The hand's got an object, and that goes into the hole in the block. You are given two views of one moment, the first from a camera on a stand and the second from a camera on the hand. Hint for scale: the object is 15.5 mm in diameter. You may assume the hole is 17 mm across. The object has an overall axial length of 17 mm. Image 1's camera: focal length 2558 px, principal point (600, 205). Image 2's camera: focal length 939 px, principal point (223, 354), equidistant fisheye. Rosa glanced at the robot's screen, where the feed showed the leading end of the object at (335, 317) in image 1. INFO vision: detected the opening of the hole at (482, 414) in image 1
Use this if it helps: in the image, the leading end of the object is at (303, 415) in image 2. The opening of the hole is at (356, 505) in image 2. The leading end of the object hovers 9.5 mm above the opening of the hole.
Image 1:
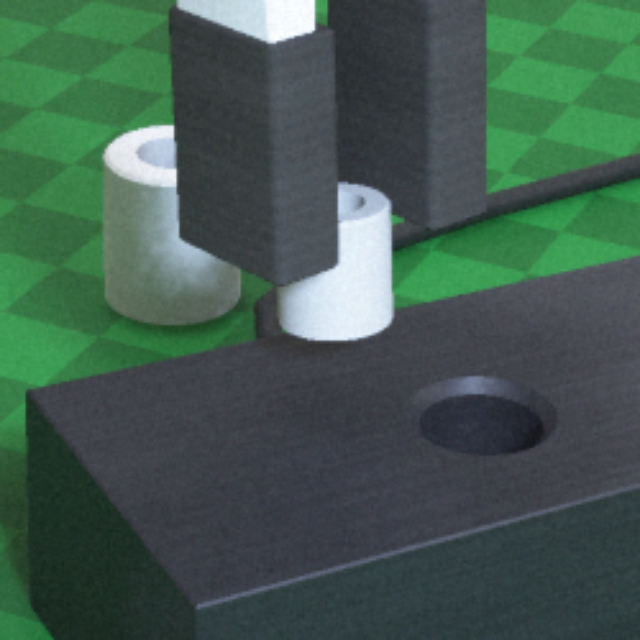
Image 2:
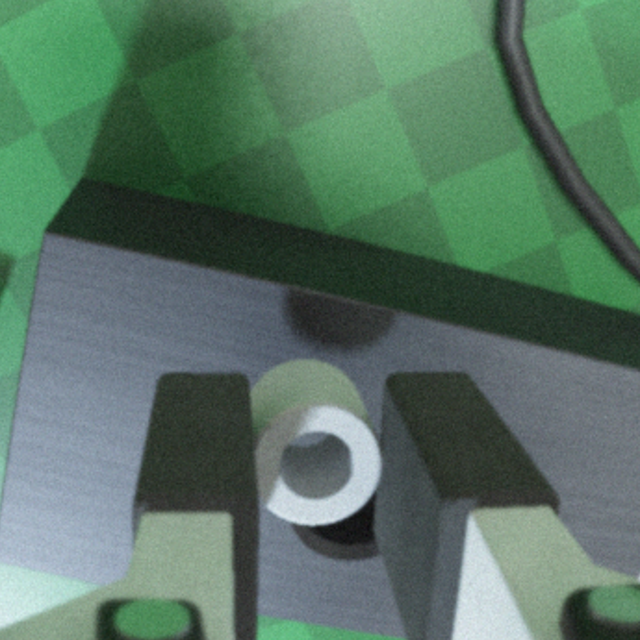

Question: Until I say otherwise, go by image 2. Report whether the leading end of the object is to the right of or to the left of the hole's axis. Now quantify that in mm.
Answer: Left, 5 mm
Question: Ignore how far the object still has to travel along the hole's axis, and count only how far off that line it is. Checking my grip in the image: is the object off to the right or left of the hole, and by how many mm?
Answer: Left, 5 mm
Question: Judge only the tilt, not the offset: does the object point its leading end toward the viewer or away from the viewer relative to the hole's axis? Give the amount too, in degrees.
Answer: Away, 6 degrees
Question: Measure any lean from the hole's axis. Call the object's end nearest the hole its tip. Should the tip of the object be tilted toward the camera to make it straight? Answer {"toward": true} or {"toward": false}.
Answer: {"toward": true}
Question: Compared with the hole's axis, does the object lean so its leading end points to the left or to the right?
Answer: Left
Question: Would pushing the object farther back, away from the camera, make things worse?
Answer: No
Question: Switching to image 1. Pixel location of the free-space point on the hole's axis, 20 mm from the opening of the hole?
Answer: (491, 285)
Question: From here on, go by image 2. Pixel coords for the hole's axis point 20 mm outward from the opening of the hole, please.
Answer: (374, 584)
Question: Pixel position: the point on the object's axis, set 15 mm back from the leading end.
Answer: (315, 459)
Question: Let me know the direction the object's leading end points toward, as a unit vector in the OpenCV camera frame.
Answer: [-0.01, -0.28, 0.96]
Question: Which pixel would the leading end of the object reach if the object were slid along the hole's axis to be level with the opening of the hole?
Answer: (298, 386)
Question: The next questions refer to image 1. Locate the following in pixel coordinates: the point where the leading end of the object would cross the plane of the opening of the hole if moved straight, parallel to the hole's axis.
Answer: (333, 377)
